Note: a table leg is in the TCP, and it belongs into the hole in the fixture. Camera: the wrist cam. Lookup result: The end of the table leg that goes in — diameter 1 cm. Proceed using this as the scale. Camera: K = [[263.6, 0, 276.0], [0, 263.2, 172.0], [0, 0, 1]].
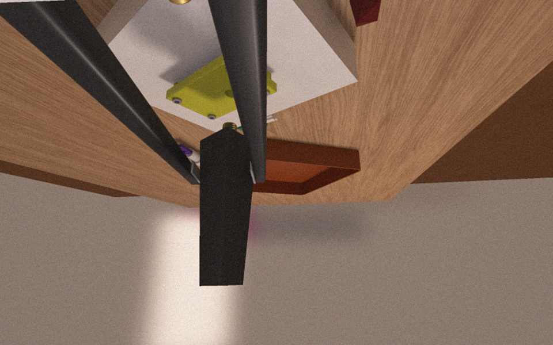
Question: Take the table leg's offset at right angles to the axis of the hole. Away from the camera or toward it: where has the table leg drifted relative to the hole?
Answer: Away from it

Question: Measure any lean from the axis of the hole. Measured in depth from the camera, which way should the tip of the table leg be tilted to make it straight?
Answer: Toward the camera
